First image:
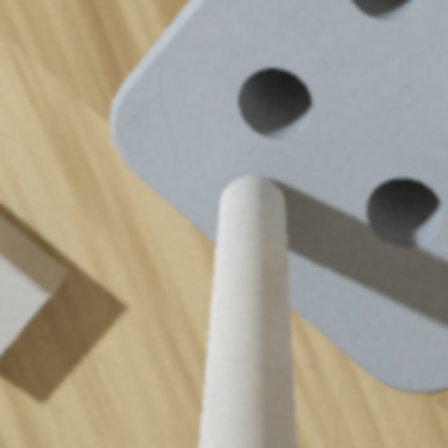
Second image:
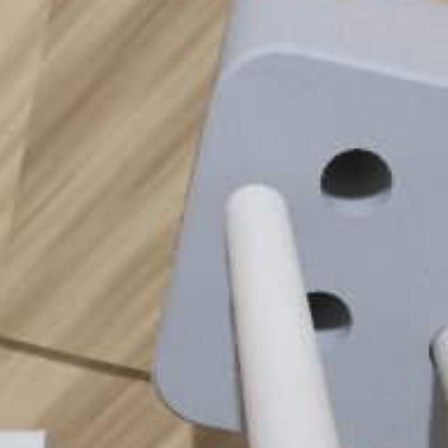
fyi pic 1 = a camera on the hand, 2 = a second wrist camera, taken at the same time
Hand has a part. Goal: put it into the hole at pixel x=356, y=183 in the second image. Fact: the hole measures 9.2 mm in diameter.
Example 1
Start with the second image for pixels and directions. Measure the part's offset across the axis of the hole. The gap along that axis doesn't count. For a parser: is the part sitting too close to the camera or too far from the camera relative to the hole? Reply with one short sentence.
It is too far from the camera.

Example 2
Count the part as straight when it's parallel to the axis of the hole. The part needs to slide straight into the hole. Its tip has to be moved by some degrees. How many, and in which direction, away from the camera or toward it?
8 degrees, away from the camera.

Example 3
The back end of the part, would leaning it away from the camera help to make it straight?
No

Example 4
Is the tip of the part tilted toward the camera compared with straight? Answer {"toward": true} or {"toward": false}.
{"toward": true}

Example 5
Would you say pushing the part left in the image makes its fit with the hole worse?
Yes

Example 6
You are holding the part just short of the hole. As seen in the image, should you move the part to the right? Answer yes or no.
Yes

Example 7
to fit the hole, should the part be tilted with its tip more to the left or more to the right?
right
